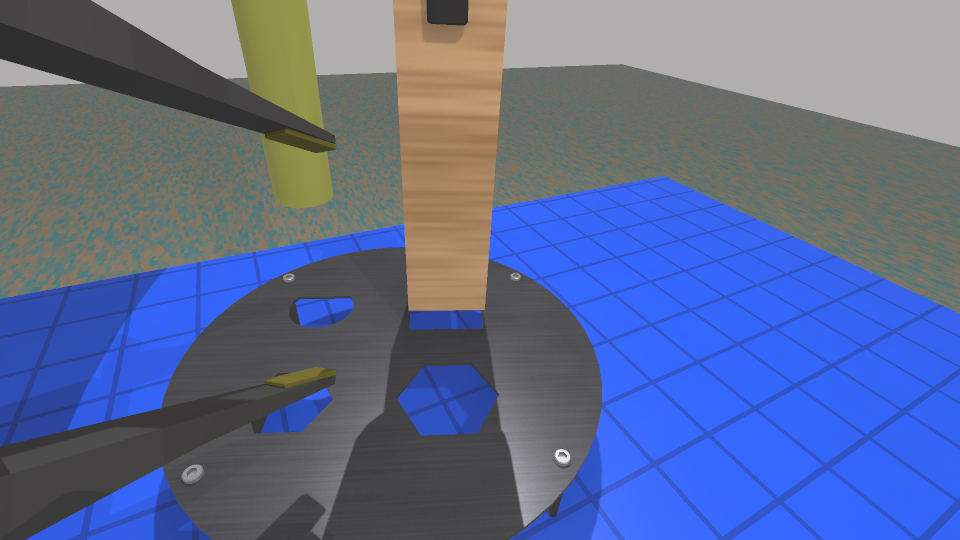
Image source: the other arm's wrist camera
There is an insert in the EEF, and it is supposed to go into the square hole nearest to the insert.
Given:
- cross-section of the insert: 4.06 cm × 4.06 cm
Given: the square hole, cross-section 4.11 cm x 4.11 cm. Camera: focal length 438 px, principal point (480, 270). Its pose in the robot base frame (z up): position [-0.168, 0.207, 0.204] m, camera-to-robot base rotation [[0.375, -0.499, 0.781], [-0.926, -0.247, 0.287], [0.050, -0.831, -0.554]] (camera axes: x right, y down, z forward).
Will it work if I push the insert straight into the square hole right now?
Yes. It's lined up and straight, so push it straight in.
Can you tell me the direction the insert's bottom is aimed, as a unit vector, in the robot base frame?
[0.00, 0.00, -1.00]
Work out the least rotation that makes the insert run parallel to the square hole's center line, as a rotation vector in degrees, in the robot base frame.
[0, 0, 0]
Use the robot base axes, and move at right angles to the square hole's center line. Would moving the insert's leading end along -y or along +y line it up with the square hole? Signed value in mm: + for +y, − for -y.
0.2
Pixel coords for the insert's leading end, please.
(446, 289)
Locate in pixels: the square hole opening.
(446, 305)
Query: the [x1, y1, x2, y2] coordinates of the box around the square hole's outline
[408, 285, 483, 329]
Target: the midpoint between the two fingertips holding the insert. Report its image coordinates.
(446, 14)
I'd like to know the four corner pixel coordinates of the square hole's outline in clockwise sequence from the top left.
(412, 285), (478, 285), (483, 328), (408, 329)
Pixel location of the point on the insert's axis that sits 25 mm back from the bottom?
(446, 252)
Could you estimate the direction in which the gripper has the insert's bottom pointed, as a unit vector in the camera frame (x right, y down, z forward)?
[-0.05, 0.83, 0.56]
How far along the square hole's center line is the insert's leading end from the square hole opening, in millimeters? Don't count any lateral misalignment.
12.0 mm
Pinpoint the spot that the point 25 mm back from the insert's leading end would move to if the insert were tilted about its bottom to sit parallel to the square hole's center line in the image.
(446, 252)
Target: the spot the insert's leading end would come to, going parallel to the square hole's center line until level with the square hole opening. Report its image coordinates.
(446, 305)
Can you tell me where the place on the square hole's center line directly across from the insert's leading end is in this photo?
(446, 289)
